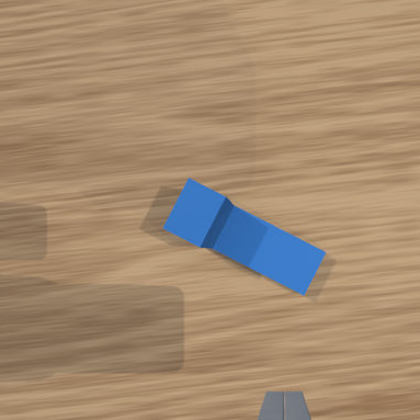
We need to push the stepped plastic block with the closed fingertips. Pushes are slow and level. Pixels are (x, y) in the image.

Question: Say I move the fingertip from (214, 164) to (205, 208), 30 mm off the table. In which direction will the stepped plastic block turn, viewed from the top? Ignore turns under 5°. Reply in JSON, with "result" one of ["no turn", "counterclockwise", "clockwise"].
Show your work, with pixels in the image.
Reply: In the image, it goes mostly down.
The center of mass is at (233, 232).
The push's line passes left of the center of mass.
Pushing down, left of the center of mass, turns it counterclockwise.
Answer: {"result": "counterclockwise"}
